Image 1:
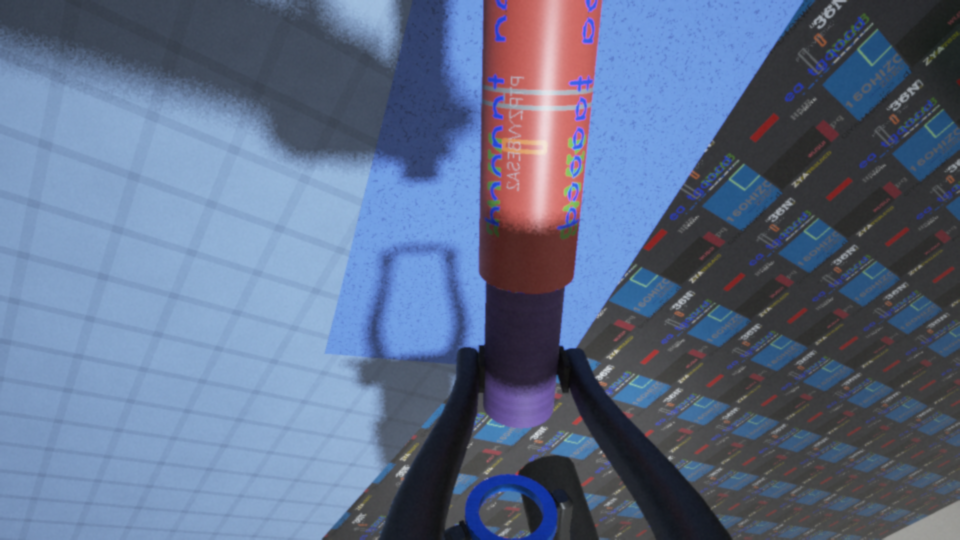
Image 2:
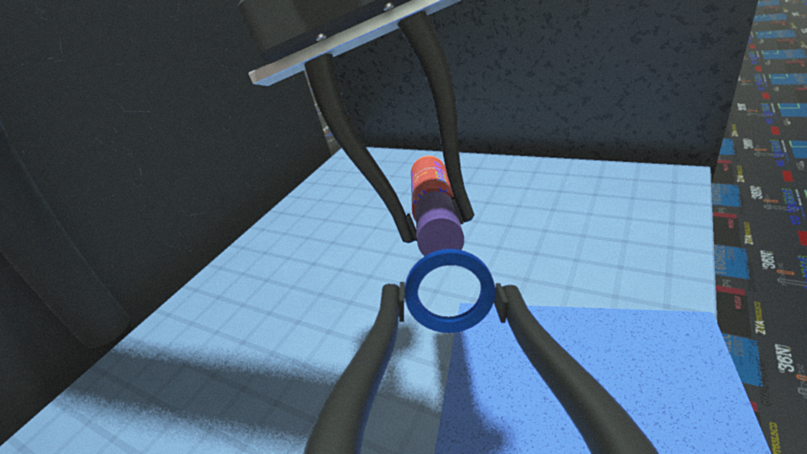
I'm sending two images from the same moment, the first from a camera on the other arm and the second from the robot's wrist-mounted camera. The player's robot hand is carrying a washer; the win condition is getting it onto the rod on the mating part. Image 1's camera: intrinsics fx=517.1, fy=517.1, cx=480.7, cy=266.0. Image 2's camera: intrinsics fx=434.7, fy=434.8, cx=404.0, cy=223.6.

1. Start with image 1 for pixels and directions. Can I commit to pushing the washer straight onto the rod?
Yes. It's lined up and straight, so push it straight on.
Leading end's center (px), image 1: x=511, y=509
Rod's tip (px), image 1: x=518, y=403
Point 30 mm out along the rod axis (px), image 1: x=514, y=467
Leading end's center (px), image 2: x=449, y=289
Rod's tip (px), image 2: x=440, y=240
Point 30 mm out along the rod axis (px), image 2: x=445, y=265
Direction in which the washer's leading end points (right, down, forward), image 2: [0.01, -0.35, 0.94]
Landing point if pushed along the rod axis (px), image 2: x=440, y=240
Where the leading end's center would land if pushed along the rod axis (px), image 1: x=517, y=403
